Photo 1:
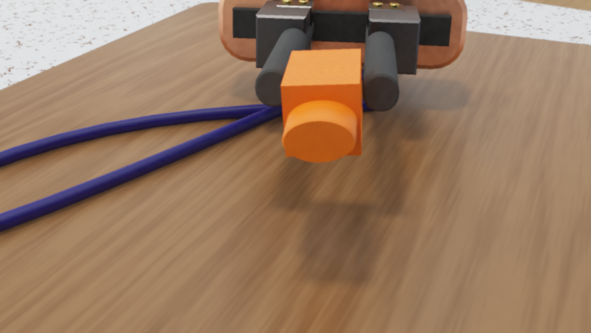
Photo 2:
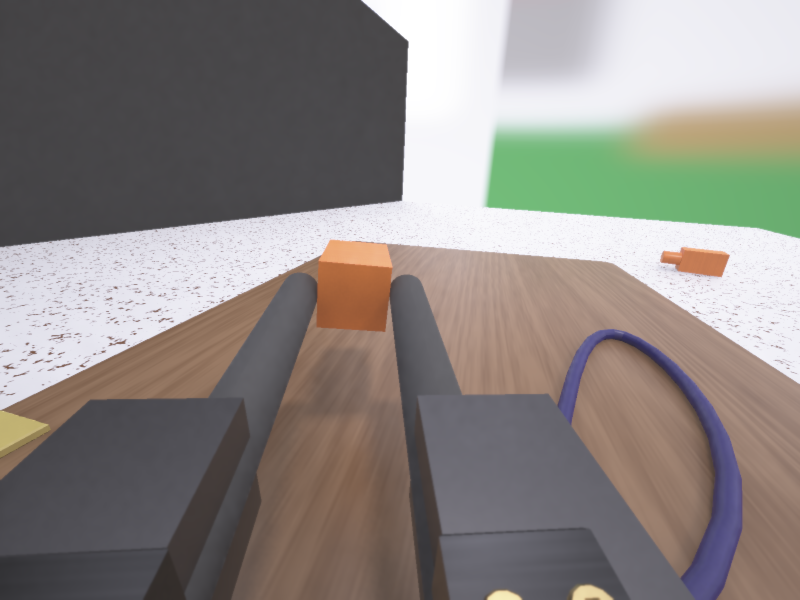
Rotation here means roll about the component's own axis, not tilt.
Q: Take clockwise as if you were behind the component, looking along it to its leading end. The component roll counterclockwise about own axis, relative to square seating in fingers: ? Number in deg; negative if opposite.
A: -4
